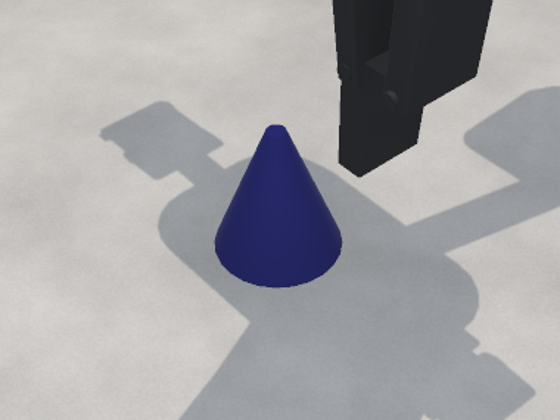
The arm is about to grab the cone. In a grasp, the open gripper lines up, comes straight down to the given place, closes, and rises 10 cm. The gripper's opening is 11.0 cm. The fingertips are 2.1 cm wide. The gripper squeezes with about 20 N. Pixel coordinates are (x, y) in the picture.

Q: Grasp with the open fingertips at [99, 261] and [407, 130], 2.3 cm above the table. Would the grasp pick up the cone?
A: Yes.
